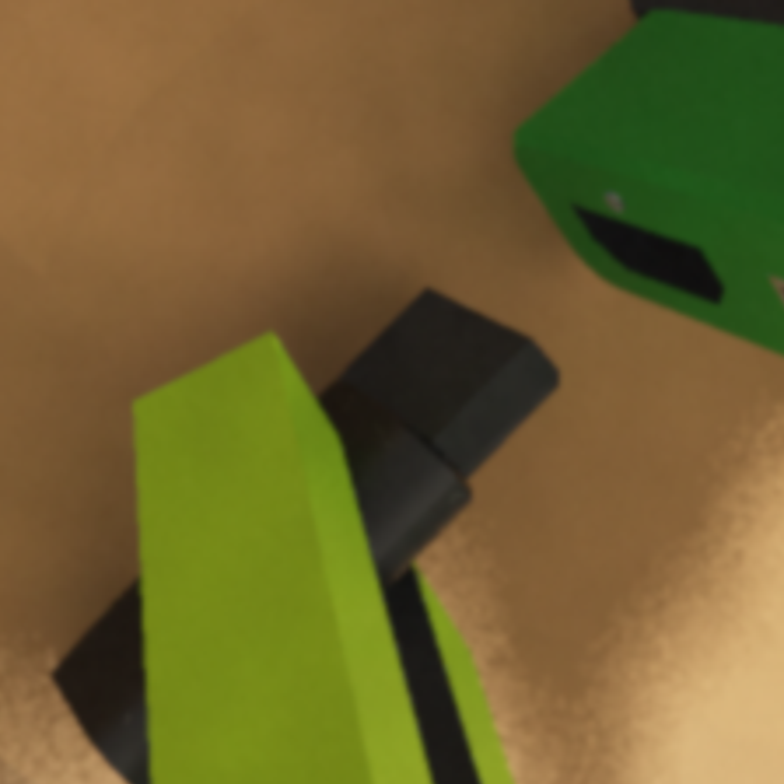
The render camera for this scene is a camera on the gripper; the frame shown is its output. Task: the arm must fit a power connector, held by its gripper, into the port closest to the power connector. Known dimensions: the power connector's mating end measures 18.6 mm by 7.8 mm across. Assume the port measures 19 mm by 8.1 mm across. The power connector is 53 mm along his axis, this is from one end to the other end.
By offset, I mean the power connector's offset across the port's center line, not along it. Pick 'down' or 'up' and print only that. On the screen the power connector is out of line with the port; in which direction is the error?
up

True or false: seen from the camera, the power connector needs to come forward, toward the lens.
True

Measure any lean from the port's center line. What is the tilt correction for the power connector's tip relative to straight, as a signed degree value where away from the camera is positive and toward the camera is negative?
+3°

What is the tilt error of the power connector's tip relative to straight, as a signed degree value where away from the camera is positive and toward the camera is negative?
-3°

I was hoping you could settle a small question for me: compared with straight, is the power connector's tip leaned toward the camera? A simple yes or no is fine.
Yes

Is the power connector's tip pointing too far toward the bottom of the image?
No

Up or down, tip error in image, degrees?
Up 4°

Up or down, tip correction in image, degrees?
Down 4°
